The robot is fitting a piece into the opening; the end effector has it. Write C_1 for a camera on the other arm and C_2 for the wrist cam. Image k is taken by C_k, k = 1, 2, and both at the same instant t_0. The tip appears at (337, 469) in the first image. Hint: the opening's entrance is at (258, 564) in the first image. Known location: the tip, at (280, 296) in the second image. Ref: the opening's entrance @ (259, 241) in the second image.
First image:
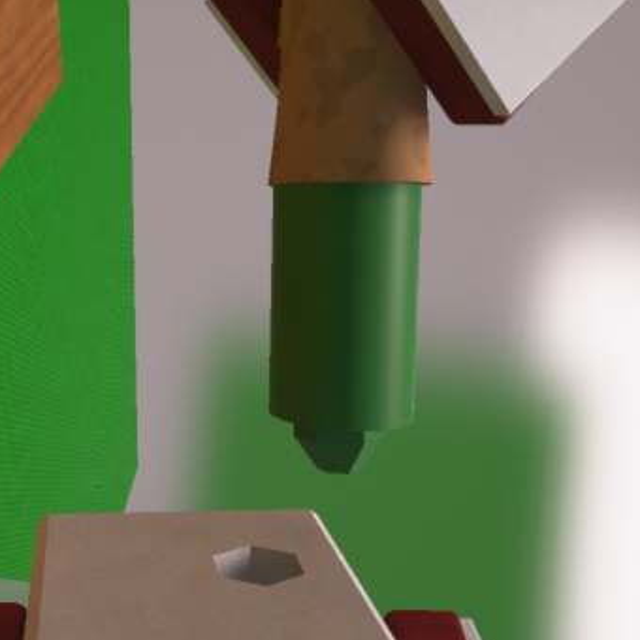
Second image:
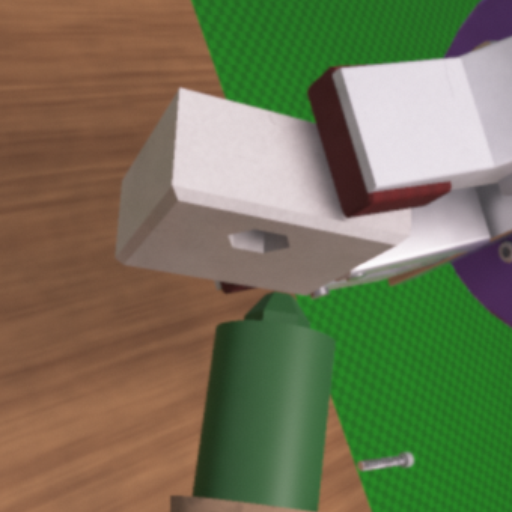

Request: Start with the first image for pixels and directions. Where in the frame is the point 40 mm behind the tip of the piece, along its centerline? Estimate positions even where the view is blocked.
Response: (348, 84)
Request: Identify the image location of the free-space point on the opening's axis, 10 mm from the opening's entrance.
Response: (262, 476)
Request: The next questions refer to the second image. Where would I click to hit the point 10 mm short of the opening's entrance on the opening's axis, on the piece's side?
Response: (256, 303)
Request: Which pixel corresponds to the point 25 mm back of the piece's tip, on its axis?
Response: (259, 470)
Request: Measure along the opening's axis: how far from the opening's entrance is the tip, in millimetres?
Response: 10.8 mm
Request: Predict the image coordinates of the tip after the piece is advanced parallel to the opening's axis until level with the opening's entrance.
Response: (283, 225)
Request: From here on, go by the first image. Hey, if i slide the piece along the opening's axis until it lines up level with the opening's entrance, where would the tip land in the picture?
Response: (332, 564)
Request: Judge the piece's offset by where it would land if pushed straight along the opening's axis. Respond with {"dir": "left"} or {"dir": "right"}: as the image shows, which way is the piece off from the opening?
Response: {"dir": "right"}
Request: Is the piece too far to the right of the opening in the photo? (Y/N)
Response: Y
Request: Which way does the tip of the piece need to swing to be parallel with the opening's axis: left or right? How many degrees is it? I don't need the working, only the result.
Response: left, 1 degree
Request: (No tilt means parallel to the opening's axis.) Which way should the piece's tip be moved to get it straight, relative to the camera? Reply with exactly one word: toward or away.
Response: away
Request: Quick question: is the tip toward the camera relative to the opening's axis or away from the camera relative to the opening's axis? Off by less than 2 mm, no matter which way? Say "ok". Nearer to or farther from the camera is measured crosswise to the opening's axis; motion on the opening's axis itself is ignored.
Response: ok
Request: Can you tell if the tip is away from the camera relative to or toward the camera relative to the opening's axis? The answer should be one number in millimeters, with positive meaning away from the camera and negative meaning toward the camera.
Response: 1.4
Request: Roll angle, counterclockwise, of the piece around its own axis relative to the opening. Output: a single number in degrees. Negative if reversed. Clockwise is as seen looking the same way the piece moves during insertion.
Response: 17
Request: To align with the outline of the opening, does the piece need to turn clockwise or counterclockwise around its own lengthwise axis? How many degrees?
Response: clockwise, 17 degrees
